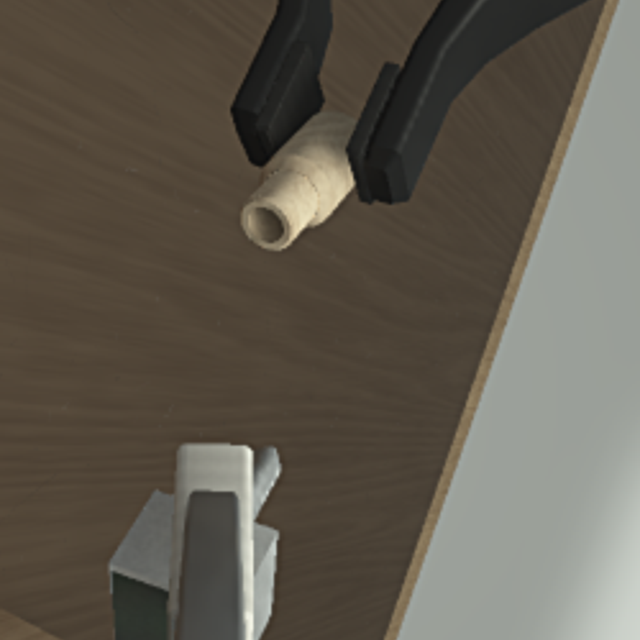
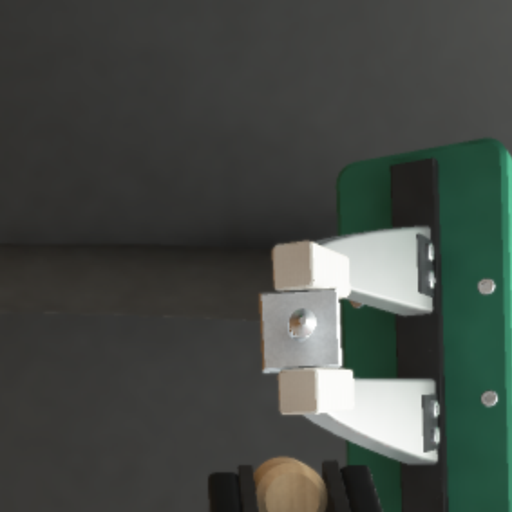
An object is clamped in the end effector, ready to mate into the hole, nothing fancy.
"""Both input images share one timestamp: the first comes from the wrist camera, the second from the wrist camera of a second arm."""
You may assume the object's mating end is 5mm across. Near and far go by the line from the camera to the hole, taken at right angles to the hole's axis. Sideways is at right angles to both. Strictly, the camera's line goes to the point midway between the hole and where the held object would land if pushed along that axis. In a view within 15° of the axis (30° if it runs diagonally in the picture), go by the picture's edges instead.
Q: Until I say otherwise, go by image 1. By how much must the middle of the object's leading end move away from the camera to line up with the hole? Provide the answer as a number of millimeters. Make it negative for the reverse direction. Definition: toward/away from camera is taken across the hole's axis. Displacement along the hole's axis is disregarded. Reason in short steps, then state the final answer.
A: Leading end at (271, 449), hole at (265, 225)
Gap along the axis ≈ 9.5 mm
Pushed straight in, it lands at (300, 408)
Its miss has a component of 122.1 px further from the camera
Scale that way ≈ 5.3 px/mm
Offset = 122.1 / 5.3 = 23.0 mm
So: -23.0
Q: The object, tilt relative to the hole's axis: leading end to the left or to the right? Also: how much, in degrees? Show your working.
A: Leading end at (271, 449)
10 mm back along its center line: (244, 498)
If it were straight, that would be at (238, 496)
The difference has a component of 6.0 px to the right
At about 7.58 px/mm, that's 6.0 / 7.58 = 0.8 mm
Its back end leans asin(0.8 / 10) = 5° that way, so its leading end points to the left
So: left, 5°
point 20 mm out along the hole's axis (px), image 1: (189, 309)
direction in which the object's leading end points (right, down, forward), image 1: [0.40, -0.60, 0.69]
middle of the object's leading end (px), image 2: (303, 320)
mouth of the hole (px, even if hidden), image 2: (277, 484)
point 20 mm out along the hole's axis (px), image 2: (267, 474)
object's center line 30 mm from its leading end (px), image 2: (298, 333)
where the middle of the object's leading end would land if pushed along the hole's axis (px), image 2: (309, 315)
